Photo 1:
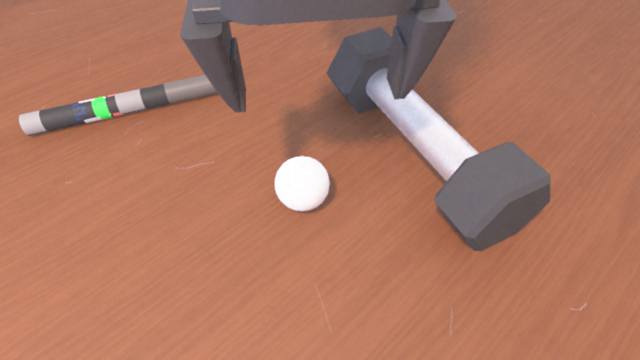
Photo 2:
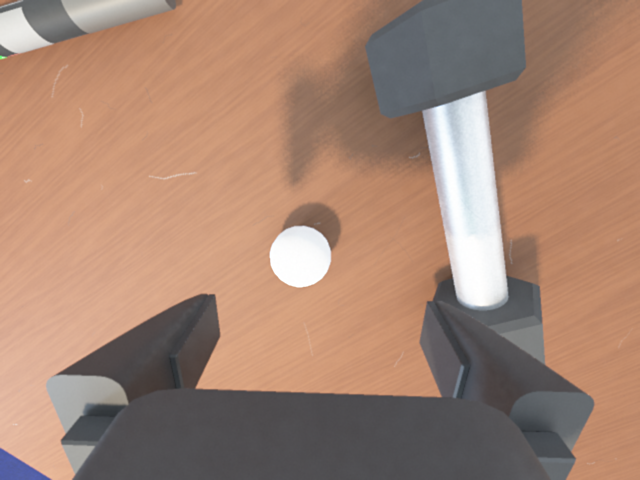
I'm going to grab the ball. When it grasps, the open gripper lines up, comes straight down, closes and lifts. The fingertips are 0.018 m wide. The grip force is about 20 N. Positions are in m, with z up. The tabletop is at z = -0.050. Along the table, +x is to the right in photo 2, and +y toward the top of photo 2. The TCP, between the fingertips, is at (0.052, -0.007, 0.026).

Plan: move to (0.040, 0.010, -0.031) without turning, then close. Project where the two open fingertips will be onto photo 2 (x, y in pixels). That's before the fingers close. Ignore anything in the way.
(227, 219) and (367, 223)

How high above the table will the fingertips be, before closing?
0.019 m

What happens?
It slips out as the fingers close.

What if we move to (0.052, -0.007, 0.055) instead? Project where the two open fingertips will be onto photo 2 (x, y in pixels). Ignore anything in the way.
(183, 381) and (454, 390)

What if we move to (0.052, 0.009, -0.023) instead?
(247, 225) and (395, 229)
